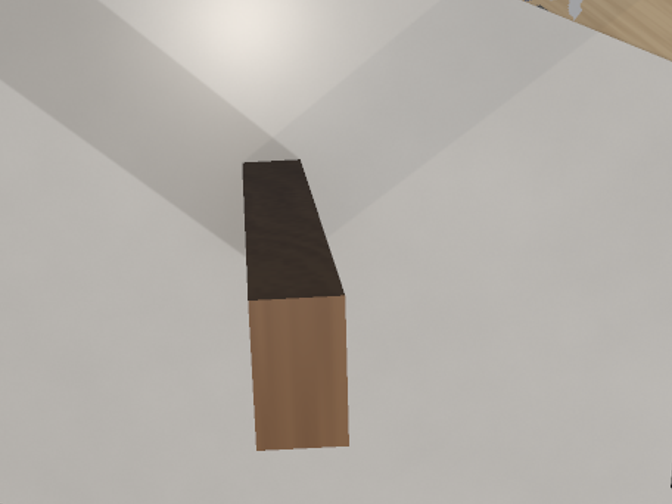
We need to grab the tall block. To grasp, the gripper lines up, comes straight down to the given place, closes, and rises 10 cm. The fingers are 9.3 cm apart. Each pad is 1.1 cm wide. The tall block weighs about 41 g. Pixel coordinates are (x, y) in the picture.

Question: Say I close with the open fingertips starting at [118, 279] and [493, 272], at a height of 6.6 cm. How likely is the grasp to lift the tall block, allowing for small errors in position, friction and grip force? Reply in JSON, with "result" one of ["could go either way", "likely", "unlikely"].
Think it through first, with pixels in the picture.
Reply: Way in: clear.
The fingers overlap it by 4.8 cm from their tips.
Width at the pads: 1.9 cm
Once gripped, the pads press on it head-on.
Weight: about 41 g
Center of mass: [283, 272], 0.2 cm horizontally from the middle of where it's gripped
The pads can hold that.
Answer: {"result": "likely"}
